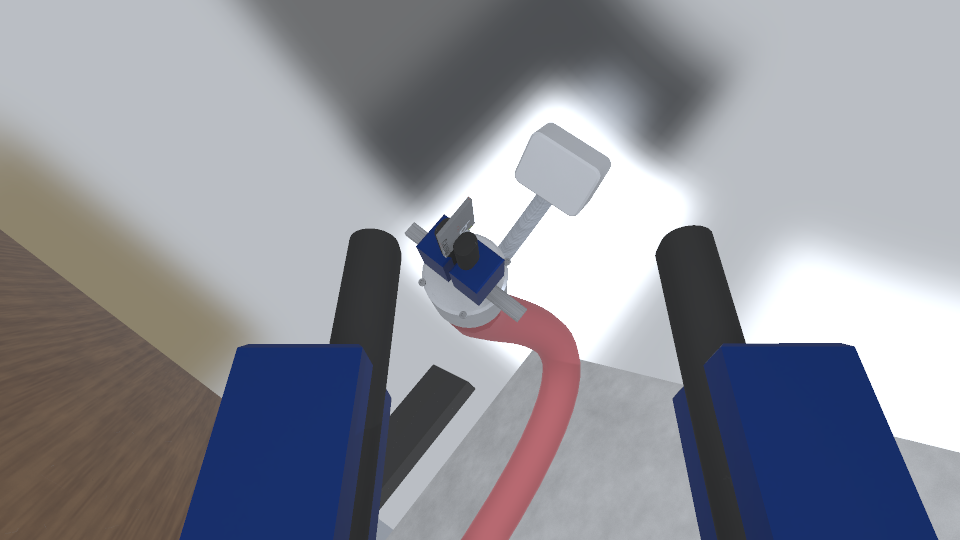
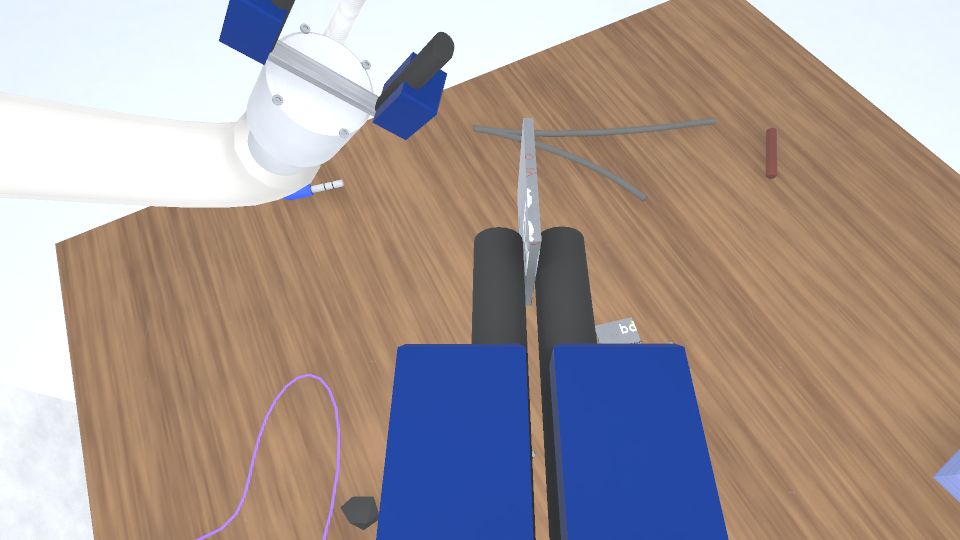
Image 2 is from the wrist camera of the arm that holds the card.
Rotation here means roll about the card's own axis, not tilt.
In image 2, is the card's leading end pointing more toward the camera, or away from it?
Away
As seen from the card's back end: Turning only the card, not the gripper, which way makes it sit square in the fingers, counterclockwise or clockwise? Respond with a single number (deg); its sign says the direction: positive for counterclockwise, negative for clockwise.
1.1
